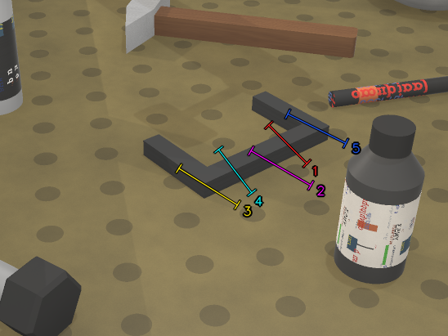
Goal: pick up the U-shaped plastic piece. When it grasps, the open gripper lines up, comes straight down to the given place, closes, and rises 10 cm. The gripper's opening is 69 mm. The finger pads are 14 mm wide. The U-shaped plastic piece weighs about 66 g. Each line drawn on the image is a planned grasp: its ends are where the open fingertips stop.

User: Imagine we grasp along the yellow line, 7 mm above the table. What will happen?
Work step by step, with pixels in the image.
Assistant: Open fingertips: (178, 168) and (237, 204)
Way in: a finger hits the U-shaped plastic piece at (182, 156).
Answer: A finger hits the U-shaped plastic piece on the way in.
